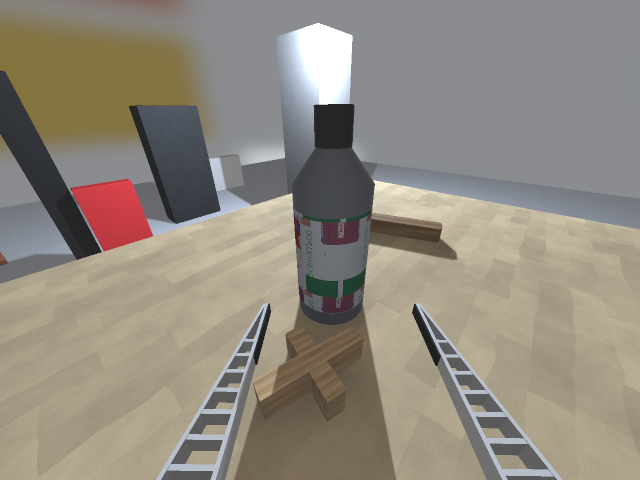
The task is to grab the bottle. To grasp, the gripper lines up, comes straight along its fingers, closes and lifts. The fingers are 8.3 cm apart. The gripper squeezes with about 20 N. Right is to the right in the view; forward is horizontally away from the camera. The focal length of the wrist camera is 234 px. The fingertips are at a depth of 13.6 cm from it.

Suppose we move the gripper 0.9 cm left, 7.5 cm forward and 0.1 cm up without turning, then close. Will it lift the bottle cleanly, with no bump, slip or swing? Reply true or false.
true
